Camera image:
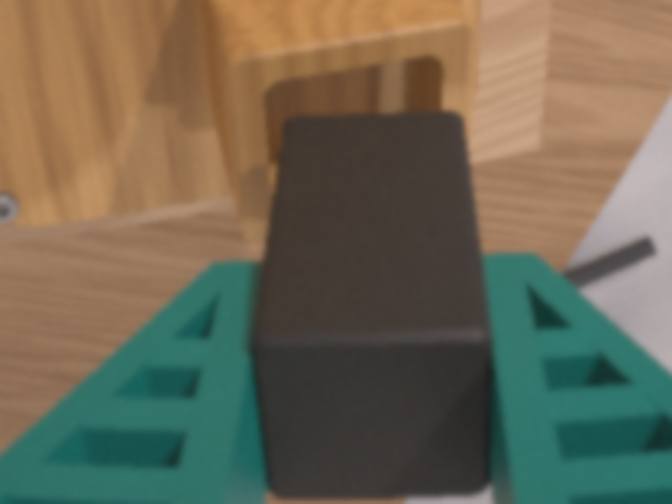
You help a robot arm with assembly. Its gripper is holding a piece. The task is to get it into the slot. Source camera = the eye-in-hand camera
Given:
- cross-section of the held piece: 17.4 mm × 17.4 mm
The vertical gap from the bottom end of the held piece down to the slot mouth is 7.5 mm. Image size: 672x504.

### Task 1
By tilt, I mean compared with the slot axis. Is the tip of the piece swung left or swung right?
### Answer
It's swung right.

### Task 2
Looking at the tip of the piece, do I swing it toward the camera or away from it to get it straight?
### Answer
Toward

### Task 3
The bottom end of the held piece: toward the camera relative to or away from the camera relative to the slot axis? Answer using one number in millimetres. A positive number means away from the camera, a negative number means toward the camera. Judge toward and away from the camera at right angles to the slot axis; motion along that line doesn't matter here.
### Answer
0

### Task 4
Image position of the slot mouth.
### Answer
[356, 139]

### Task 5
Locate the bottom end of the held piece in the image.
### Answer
[376, 188]

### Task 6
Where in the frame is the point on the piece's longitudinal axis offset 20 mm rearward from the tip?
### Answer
[375, 312]

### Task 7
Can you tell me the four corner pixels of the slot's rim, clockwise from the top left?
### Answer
[261, 83], [444, 52], [440, 188], [273, 220]

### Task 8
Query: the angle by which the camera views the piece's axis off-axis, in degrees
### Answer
32

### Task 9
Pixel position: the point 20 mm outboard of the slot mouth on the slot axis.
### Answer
[412, 275]

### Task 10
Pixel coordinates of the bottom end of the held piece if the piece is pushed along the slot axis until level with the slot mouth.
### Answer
[357, 140]
